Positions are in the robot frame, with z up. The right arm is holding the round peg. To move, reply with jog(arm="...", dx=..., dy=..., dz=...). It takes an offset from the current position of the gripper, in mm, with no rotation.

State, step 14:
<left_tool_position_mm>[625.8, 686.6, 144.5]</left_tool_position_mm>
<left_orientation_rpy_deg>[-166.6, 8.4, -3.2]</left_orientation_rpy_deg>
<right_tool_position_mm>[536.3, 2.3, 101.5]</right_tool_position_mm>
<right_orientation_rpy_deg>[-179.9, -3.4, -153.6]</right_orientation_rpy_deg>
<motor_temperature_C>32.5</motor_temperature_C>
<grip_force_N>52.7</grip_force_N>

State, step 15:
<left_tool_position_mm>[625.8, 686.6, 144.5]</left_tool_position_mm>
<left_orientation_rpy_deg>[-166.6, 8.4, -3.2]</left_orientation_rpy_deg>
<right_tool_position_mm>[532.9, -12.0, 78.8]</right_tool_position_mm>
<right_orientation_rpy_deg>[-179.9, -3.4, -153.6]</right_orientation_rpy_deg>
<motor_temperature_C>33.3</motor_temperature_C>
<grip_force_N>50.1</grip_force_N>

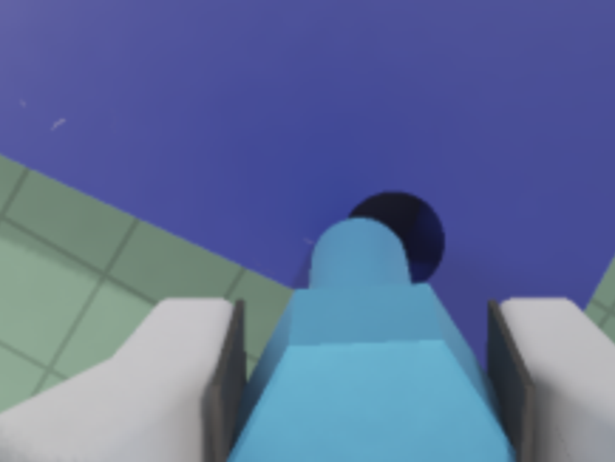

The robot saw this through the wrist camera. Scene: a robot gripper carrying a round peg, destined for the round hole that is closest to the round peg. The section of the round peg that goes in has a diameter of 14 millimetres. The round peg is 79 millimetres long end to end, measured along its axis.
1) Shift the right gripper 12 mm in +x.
jog(arm="right", dx=12.0, dy=0.0, dz=0.0)
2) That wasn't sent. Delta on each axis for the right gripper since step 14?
[-3.4, -14.3, -22.7]
